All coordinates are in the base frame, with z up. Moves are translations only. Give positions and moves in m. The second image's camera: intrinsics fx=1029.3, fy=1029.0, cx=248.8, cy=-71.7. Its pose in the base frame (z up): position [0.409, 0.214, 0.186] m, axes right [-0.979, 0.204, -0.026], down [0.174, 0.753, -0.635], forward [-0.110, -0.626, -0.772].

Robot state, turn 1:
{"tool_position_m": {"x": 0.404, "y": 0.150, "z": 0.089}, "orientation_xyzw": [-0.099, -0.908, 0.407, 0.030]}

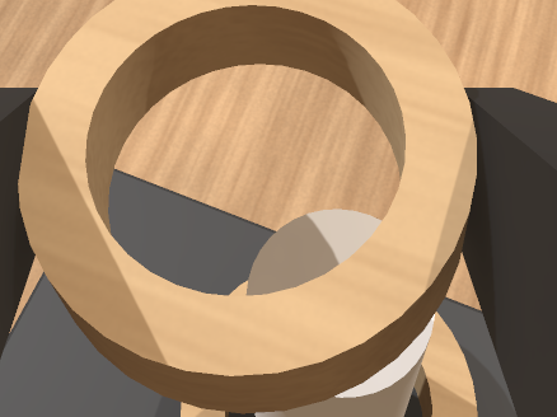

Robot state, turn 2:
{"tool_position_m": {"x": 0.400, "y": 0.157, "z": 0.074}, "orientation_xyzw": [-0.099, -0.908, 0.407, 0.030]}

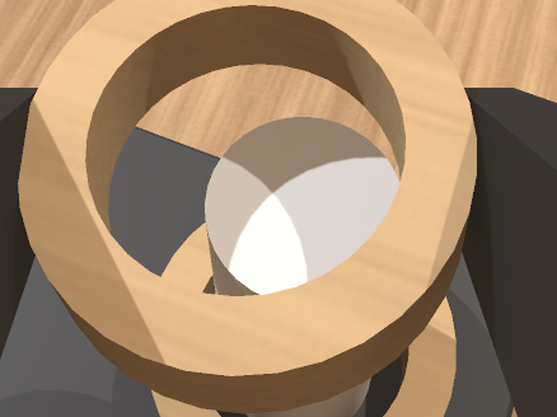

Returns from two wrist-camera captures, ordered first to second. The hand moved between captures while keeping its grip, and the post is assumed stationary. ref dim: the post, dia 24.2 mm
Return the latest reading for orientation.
[-0.099, -0.908, 0.407, 0.030]
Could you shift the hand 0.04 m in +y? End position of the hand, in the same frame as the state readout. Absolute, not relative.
{"x": 0.400, "y": 0.197, "z": 0.074}
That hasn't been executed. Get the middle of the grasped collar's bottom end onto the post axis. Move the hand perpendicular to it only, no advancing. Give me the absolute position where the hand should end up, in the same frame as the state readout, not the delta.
{"x": 0.394, "y": 0.157, "z": 0.074}
